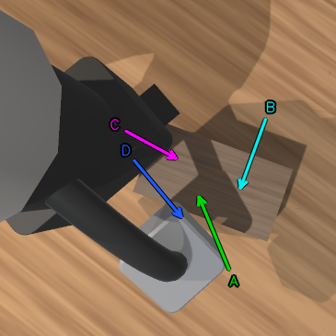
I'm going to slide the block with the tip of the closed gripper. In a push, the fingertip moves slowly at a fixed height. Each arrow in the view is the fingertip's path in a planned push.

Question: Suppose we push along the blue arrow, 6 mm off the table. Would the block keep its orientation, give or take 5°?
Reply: No
